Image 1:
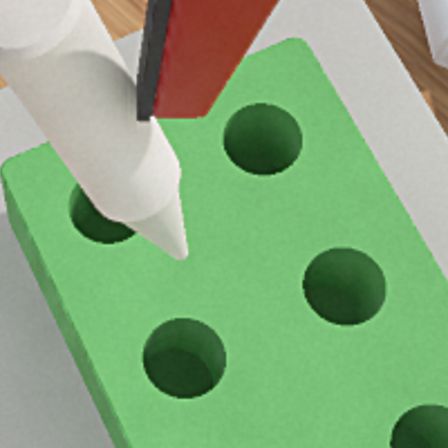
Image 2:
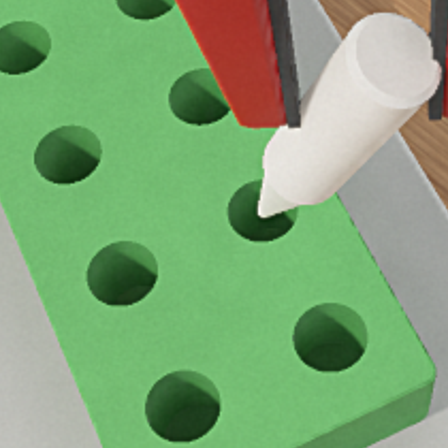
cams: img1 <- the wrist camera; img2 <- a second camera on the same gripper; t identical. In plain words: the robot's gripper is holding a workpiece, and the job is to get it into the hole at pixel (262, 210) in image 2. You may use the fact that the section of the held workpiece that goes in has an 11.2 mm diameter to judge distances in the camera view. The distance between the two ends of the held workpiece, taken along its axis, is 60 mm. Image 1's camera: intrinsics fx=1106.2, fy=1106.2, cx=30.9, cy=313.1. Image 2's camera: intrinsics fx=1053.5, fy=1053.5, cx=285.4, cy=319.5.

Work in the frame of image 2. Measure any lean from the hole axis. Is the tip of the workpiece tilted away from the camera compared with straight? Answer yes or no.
yes
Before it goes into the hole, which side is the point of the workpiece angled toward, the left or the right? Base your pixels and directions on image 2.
It's angled toward the left.
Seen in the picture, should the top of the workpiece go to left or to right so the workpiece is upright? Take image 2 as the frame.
left
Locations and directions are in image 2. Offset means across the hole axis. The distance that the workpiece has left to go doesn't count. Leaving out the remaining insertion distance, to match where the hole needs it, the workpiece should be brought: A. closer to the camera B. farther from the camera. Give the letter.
B
